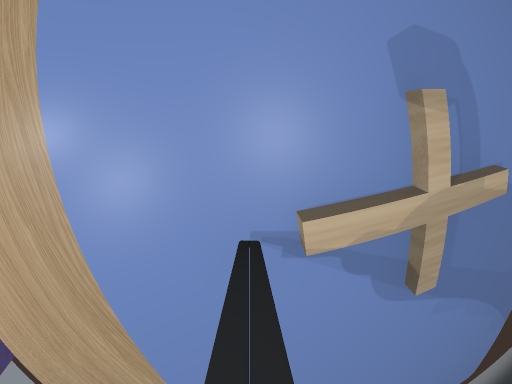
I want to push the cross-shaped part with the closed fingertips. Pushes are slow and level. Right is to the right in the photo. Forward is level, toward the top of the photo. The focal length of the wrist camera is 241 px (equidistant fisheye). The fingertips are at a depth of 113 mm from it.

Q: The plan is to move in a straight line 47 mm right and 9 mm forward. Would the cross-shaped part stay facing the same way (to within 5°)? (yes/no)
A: yes

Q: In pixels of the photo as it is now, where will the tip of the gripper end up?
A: (345, 223)

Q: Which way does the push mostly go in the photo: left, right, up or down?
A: right

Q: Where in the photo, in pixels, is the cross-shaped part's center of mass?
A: (431, 201)

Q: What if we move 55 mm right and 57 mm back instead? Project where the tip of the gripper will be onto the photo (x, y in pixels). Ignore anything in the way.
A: (339, 318)
